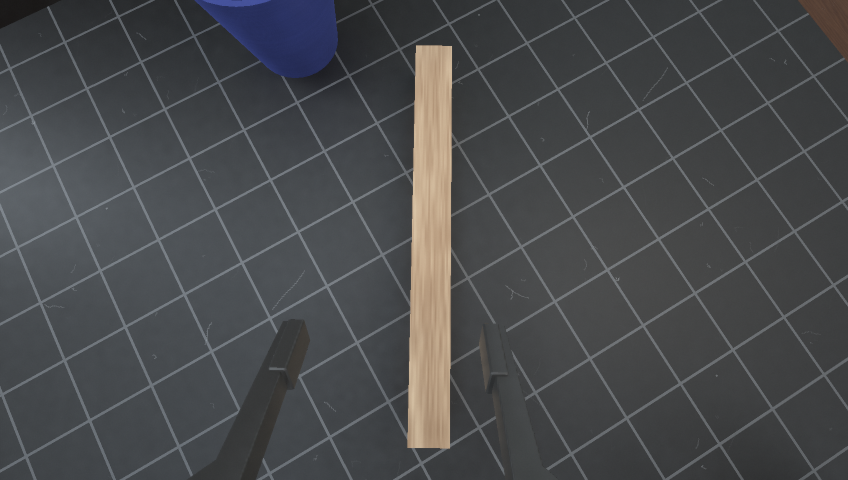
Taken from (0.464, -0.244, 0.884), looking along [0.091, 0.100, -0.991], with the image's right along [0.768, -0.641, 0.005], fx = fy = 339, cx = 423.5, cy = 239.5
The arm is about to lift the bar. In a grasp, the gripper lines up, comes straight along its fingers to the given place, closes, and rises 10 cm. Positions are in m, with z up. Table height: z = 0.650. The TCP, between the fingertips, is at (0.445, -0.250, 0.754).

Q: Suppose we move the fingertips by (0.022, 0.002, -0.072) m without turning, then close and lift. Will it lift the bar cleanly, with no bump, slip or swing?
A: Yes.
